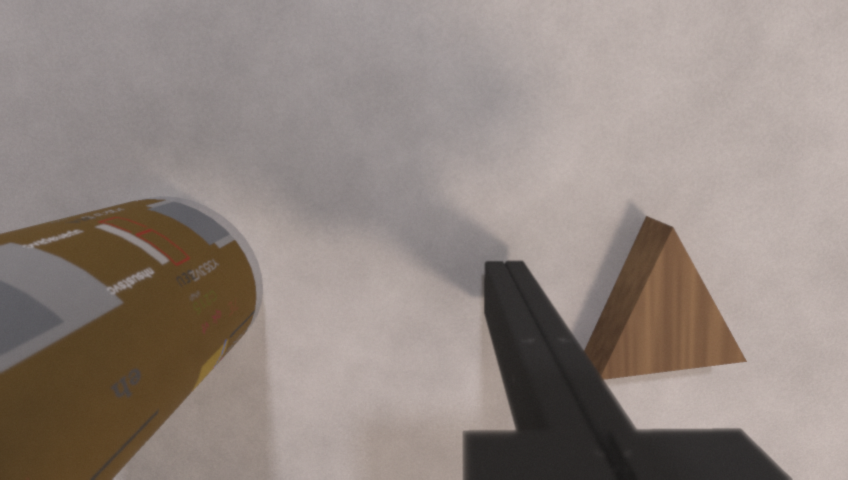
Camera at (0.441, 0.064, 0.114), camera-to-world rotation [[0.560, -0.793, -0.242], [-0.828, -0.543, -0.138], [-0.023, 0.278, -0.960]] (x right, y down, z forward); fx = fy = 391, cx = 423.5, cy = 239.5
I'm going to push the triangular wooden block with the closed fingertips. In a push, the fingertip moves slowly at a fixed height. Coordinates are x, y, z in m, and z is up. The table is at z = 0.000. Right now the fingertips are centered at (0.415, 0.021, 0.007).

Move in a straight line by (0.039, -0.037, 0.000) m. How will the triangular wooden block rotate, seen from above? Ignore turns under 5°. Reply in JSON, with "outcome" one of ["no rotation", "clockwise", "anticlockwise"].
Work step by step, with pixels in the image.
The push goes from (503, 287) to (691, 251).
In the image, it goes mostly right.
The center of mass is at (659, 315).
The push's line passes above the center of mass.
Pushing right, above the center of mass, turns it clockwise.
Answer: {"outcome": "clockwise"}
